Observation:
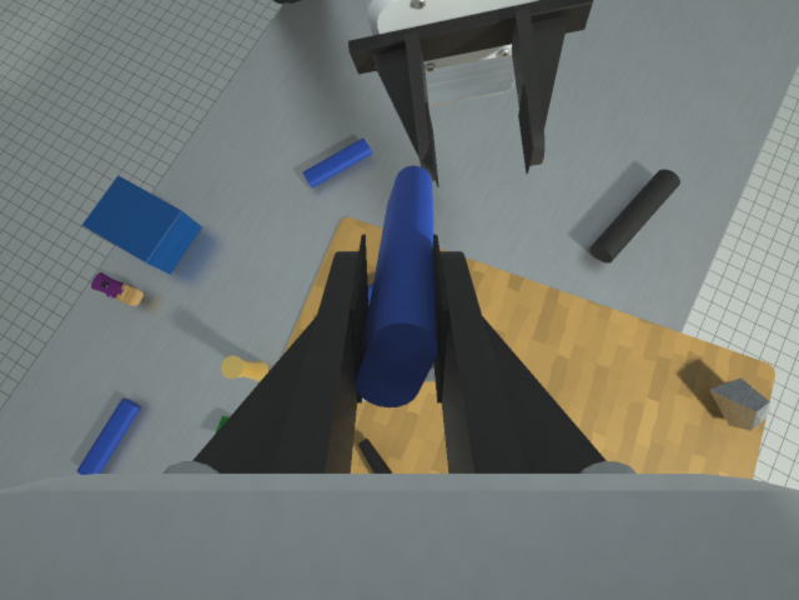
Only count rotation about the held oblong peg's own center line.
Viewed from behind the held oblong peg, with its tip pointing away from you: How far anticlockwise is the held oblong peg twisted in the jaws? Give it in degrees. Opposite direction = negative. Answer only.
-18
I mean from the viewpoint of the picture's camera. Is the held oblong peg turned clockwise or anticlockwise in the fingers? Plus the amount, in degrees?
clockwise, 18°
